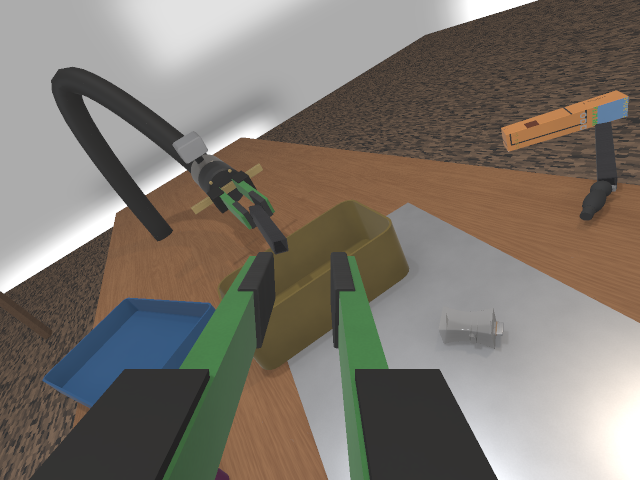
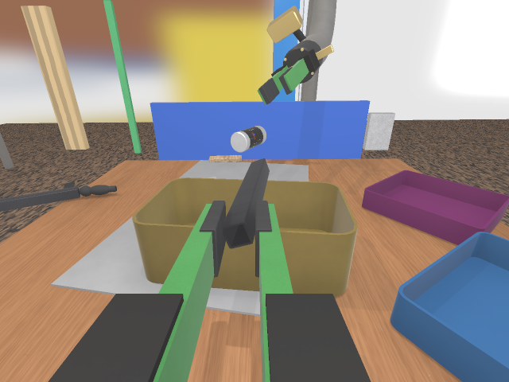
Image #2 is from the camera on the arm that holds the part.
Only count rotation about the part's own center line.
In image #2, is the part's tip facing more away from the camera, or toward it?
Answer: away
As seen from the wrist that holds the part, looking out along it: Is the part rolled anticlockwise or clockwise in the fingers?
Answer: anticlockwise
